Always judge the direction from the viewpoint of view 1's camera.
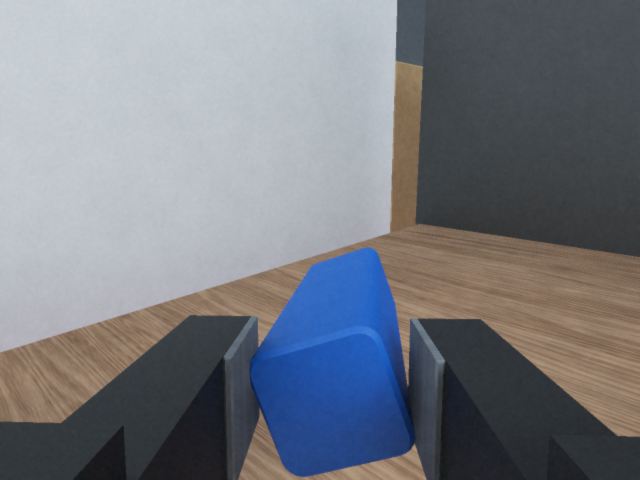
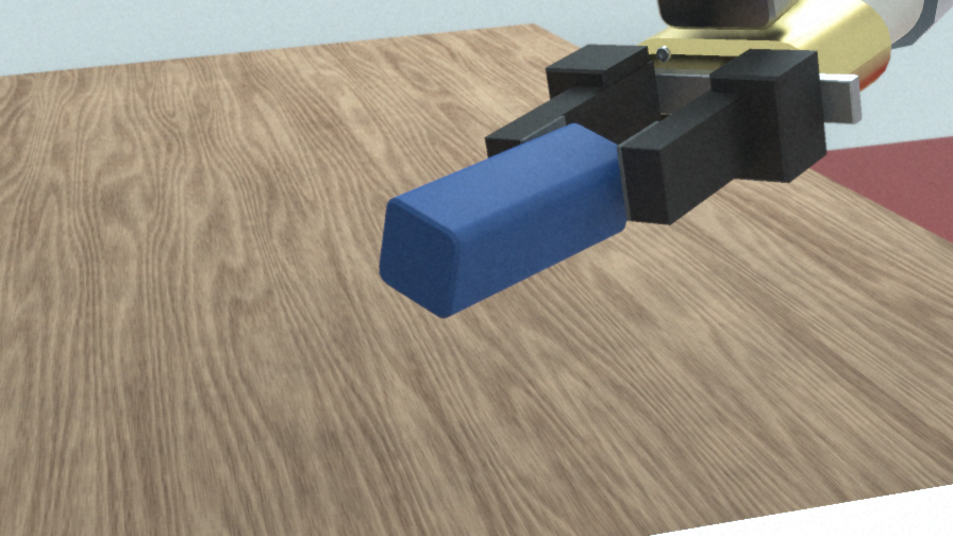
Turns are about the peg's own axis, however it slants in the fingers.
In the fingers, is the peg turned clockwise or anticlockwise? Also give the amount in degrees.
20 degrees anticlockwise
